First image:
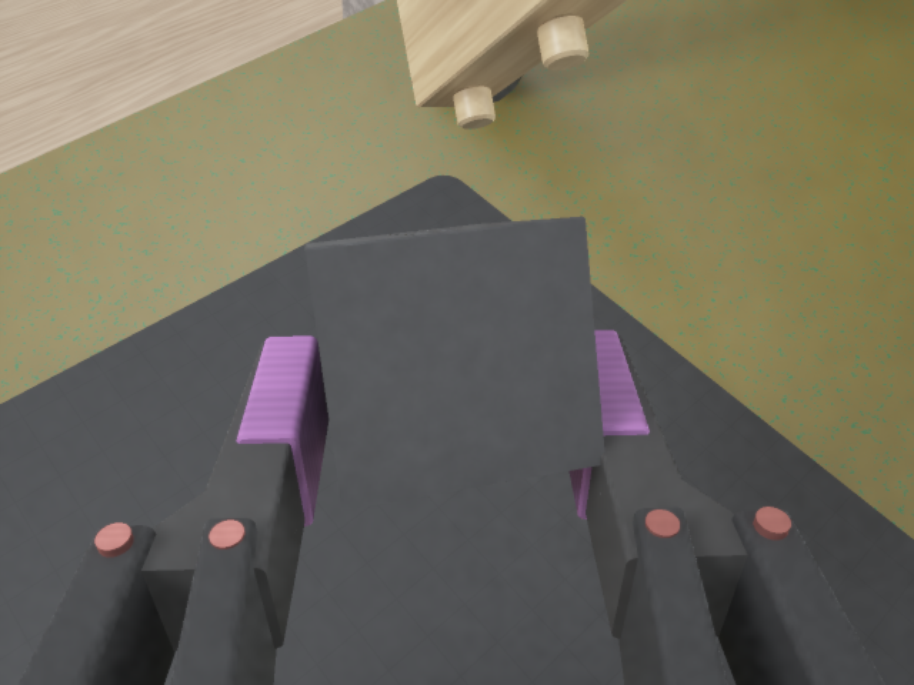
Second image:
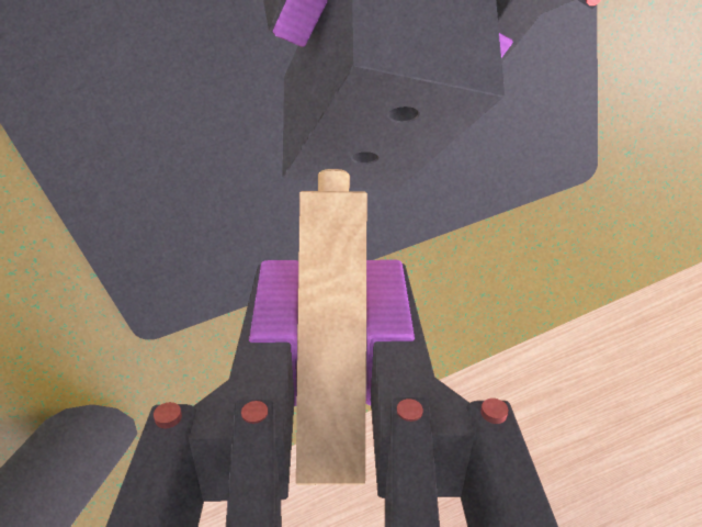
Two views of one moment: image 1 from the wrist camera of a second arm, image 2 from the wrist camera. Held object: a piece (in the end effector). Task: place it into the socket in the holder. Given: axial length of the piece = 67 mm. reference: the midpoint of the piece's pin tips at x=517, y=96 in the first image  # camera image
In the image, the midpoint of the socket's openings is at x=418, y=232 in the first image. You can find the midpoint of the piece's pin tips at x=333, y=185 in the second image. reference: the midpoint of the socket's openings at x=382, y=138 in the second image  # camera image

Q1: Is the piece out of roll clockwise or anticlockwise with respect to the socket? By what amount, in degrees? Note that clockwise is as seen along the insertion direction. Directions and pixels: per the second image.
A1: anticlockwise, 19°
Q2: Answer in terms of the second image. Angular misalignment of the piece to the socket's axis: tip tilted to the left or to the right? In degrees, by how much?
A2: right, 1°
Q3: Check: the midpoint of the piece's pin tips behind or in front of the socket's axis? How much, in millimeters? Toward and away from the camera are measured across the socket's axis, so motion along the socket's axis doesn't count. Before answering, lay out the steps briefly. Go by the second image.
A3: The second image: tip at x=333, y=185, socket at x=382, y=138
The first image: tip at x=517, y=96, socket at x=418, y=232
Let g be the gap along the axis, d the offset away from the second image's camera, and s the offset to the right in the second image
s ≈ -13.5 mm
In the second image it looks 11.3 mm out along the axis: 0.89 g + 0.46 d + 0.02 s = 11.3
In the first image it looks 20.8 mm out along the axis: 1.0 g + 0.01 d - 0.01 s = 20.8
Solving: g = 20.8 mm, d = -15.1 mm
=> in front, 15.1 mm
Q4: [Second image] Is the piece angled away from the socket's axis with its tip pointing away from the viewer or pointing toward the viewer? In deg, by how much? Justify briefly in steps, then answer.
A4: If it were straight, the piece would be seen about 67° from end-on
It's seen about 77° from end-on
Its rear end leans 77 - 67 = 10° away from the viewer, so its tip points toward the viewer
=> toward, 10°
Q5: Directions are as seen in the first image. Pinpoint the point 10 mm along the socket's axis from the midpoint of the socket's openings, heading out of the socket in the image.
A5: x=412, y=176
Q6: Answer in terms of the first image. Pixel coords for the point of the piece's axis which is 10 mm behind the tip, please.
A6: x=507, y=38
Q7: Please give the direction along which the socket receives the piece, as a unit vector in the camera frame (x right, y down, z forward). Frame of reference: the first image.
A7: [0.11, 0.98, 0.16]
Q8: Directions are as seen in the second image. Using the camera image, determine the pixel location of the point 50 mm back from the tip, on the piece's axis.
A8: x=331, y=386
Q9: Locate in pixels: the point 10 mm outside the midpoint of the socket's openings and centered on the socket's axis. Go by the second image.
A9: x=383, y=170
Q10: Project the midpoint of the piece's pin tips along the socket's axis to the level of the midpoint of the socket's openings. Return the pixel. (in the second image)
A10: x=333, y=111
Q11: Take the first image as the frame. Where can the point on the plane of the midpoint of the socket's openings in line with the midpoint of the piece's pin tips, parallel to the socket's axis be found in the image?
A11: x=529, y=220
